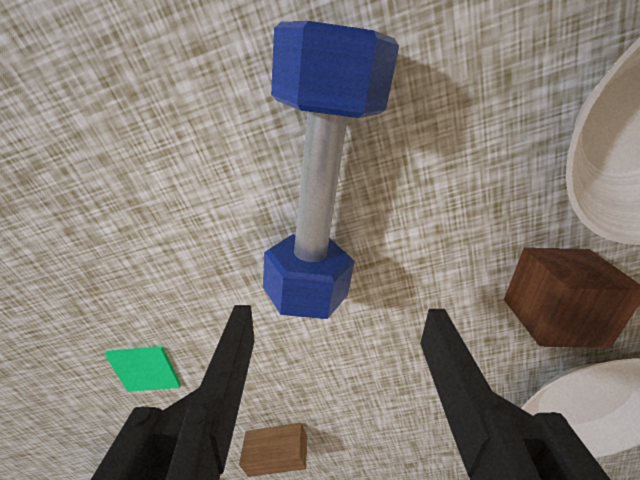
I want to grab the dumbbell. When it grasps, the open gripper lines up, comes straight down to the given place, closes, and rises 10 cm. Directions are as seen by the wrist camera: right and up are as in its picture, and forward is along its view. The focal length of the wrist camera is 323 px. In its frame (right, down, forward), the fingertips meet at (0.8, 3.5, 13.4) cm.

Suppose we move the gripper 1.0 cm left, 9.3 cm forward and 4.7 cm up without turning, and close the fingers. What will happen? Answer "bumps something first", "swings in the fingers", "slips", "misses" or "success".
swings in the fingers
